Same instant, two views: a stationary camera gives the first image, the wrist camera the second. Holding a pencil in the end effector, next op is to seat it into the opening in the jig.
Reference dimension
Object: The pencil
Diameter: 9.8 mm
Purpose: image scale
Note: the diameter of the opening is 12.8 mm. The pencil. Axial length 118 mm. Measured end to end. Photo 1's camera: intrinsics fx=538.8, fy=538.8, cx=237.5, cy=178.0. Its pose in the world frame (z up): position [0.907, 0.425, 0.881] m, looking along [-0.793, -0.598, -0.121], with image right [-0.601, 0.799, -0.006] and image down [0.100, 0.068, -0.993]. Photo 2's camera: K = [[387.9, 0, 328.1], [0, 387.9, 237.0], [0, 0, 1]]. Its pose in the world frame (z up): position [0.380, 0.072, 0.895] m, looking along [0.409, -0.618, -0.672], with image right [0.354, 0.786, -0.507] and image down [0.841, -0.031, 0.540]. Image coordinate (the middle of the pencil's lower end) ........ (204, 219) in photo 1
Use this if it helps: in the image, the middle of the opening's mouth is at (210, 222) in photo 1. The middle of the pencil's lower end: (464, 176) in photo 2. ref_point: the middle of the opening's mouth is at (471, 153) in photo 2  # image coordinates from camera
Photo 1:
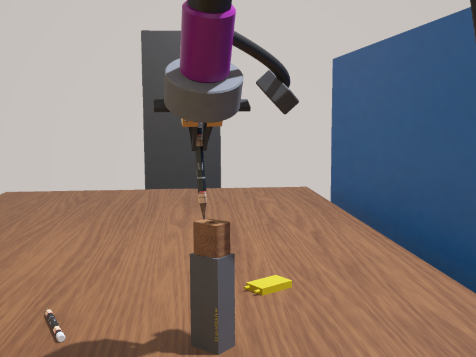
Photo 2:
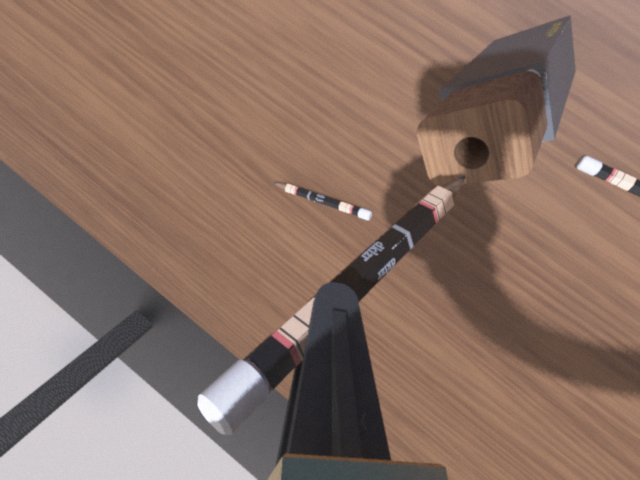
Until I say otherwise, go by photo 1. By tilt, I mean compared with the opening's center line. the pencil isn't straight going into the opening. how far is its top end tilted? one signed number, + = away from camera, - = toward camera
+7°
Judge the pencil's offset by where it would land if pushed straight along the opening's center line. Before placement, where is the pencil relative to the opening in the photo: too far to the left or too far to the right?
It's too far to the left.
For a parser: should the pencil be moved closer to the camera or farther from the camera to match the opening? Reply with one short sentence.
It should be moved farther from the camera.
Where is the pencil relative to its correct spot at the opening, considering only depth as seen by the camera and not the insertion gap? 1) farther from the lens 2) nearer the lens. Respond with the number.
2
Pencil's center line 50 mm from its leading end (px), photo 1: (200, 176)
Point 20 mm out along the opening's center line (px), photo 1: (209, 205)
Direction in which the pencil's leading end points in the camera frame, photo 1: [0.07, 1.00, 0.00]
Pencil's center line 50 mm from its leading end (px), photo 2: (395, 242)
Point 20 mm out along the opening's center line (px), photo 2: (455, 176)
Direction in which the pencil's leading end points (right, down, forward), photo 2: [0.62, -0.49, 0.61]
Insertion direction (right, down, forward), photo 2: [0.51, -0.54, 0.67]
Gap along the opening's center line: 4 mm
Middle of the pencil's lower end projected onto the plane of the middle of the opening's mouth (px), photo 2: (467, 172)
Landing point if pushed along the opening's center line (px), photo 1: (204, 223)
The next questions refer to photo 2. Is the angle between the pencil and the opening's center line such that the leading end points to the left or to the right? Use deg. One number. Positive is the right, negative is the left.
+8
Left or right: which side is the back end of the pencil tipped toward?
Left
